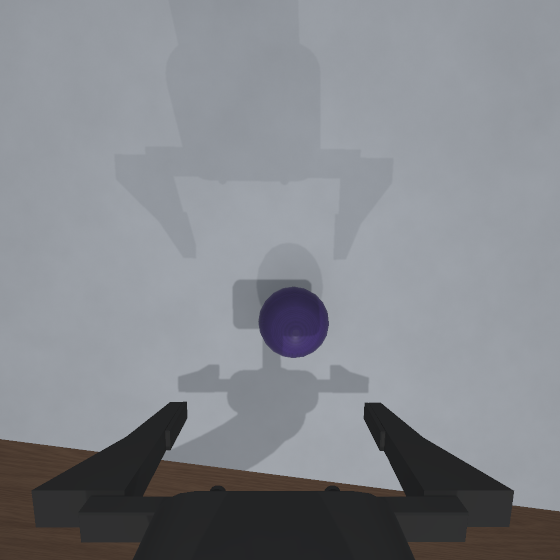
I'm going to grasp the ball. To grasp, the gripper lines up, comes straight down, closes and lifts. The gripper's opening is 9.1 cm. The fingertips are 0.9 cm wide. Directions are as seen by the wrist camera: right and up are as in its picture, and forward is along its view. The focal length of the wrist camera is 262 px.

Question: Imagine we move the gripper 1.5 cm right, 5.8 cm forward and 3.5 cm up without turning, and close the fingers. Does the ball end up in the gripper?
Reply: Yes.

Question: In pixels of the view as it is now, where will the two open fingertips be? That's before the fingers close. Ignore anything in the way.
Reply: (236, 323) and (359, 324)
